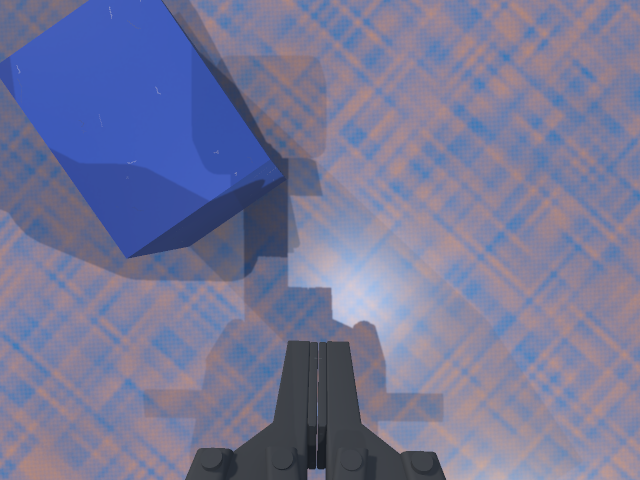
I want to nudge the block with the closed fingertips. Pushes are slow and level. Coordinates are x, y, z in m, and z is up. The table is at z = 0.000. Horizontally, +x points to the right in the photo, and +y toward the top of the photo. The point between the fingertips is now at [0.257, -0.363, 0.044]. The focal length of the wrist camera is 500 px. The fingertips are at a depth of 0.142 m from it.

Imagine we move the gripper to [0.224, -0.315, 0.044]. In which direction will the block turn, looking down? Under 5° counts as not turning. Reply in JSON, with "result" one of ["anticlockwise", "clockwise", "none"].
{"result": "none"}

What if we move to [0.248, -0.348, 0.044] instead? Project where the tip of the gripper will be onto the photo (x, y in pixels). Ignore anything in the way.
[286, 312]
